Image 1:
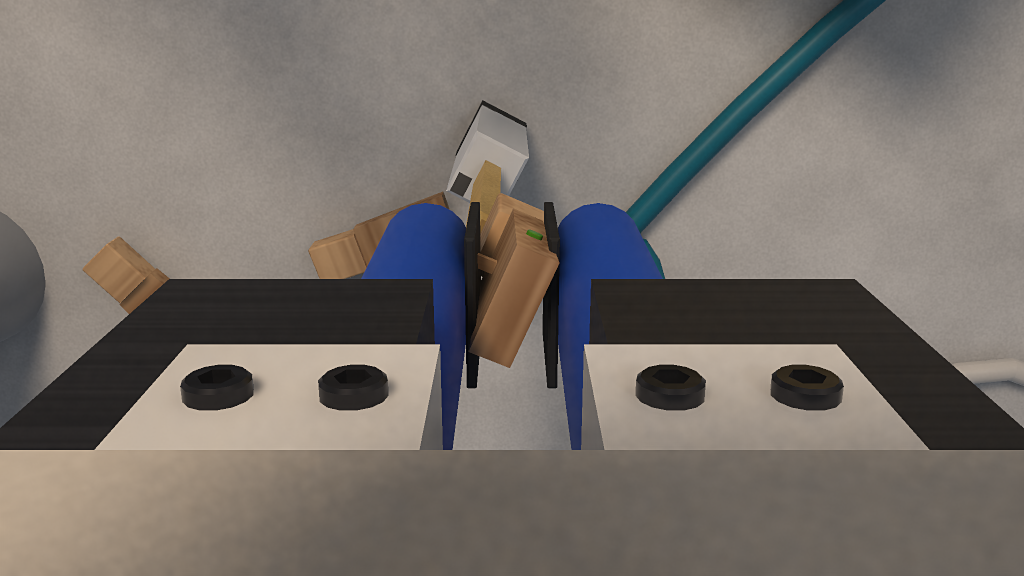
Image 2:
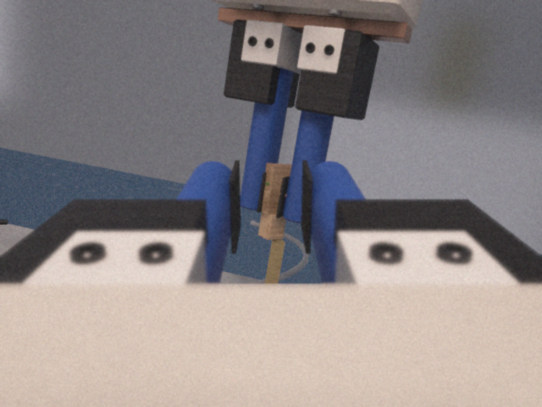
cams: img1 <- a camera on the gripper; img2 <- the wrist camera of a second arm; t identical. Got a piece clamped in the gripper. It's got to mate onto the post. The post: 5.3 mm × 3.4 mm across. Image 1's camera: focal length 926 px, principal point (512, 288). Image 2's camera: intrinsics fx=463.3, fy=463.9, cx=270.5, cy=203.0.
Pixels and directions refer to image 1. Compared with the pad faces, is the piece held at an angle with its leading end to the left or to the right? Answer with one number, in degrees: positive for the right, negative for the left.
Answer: -1
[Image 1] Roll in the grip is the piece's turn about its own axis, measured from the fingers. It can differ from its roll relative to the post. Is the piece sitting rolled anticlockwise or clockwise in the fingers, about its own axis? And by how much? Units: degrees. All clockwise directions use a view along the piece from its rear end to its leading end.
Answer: 24° clockwise
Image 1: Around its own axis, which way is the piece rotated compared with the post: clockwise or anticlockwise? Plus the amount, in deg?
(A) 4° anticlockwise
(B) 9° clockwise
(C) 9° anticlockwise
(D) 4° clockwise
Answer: A
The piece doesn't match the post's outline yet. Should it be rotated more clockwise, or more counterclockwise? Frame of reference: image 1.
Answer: It should be rotated more clockwise.
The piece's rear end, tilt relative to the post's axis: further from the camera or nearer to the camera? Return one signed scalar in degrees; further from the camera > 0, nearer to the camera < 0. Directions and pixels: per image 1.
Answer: 0
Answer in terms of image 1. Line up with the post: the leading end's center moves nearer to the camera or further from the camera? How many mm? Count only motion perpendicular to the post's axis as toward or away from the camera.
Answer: 0 mm
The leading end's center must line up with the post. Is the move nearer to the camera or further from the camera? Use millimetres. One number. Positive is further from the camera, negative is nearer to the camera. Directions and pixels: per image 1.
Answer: 0
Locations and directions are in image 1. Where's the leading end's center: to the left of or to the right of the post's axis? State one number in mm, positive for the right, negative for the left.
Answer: 4
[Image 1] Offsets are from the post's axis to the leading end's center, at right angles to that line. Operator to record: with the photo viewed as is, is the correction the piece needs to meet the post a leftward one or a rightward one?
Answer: Leftward
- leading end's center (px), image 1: (509, 230)
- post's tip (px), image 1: (481, 231)
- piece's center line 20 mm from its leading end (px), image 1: (511, 270)
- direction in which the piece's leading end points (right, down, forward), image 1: [-0.01, -0.32, 0.95]
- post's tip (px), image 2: (278, 239)
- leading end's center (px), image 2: (270, 237)
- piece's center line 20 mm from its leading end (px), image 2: (277, 195)
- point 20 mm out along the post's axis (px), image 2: (286, 198)
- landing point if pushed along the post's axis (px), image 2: (270, 237)
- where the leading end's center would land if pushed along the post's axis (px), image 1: (509, 230)
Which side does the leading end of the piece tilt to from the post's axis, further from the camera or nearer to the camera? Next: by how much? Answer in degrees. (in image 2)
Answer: 0°
